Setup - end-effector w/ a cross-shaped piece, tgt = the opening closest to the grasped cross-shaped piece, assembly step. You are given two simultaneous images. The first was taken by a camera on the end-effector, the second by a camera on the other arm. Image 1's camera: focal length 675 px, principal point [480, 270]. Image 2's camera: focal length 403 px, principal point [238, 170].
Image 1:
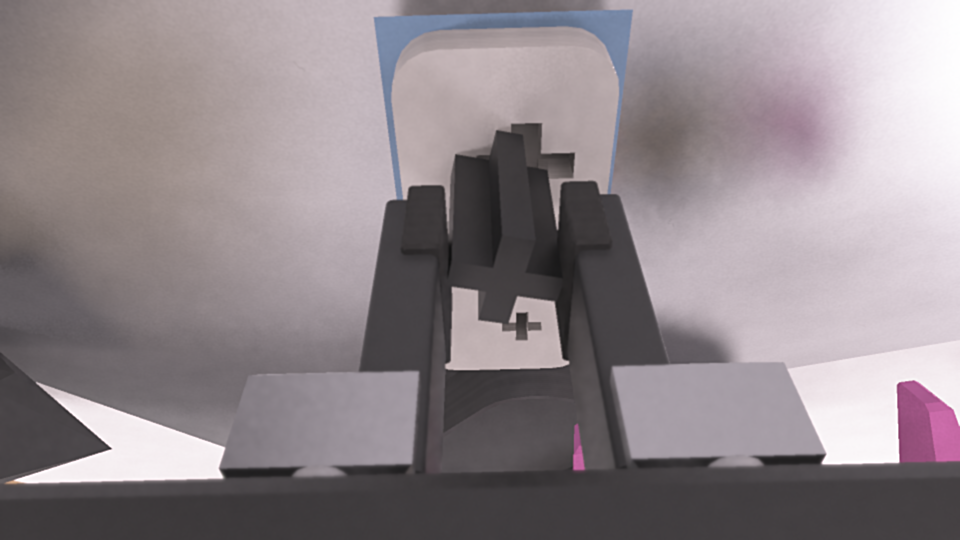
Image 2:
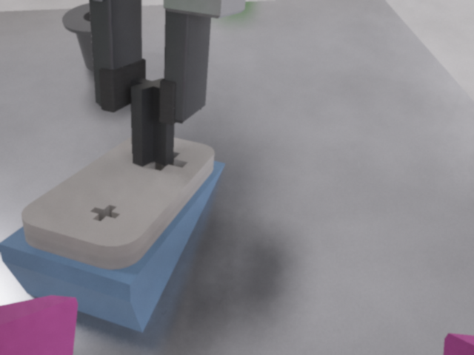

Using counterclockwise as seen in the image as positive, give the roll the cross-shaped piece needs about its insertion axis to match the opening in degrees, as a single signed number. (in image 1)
13
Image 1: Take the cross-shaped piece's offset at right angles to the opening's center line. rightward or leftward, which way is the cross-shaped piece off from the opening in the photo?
leftward
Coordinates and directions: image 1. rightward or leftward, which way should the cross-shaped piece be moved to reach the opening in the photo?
rightward
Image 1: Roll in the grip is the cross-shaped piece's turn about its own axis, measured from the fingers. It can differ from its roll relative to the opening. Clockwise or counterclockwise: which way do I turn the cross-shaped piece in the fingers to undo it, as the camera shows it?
counterclockwise
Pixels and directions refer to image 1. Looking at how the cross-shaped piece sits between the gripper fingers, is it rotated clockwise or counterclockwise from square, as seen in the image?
Clockwise
